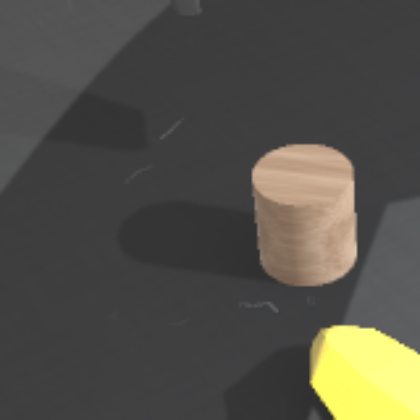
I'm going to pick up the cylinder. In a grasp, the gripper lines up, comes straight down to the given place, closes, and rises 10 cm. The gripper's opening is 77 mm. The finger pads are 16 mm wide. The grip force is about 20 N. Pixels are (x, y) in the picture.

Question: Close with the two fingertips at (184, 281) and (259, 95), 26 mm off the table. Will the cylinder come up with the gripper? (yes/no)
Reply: no
